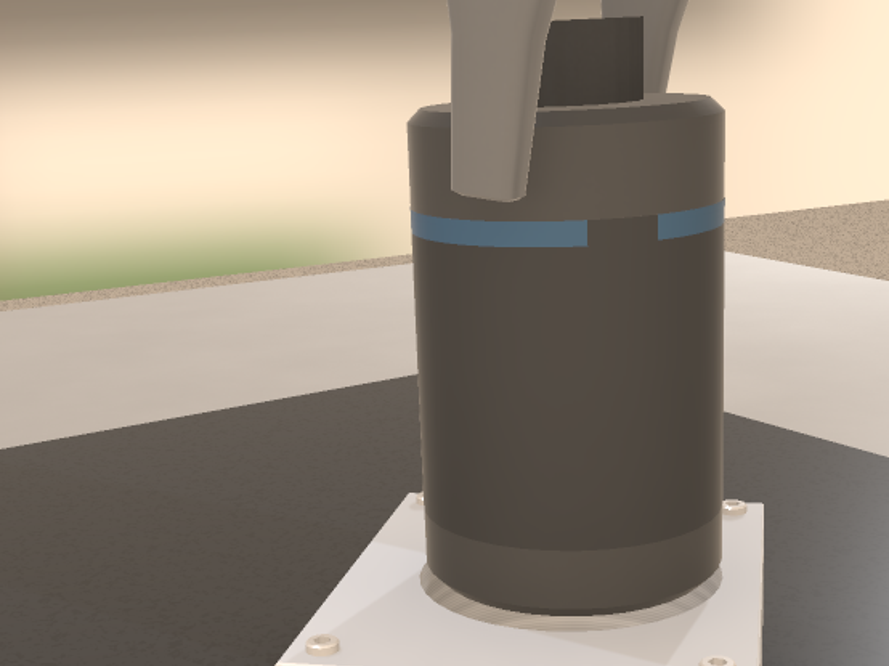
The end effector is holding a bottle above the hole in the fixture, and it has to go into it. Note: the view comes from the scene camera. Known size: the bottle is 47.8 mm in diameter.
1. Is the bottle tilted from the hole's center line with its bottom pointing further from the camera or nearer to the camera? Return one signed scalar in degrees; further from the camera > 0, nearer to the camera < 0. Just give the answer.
0
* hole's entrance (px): (569, 571)
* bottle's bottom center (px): (572, 564)
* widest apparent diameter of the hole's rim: 301 px
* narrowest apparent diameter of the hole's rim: 109 px
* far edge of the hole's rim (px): (568, 522)
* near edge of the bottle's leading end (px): (573, 616)
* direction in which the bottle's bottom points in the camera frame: [0.05, 0.97, 0.25]
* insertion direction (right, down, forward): [0.05, 0.97, 0.24]
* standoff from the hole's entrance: 1.4 mm
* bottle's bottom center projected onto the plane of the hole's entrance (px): (572, 572)
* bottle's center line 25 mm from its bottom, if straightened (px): (569, 416)
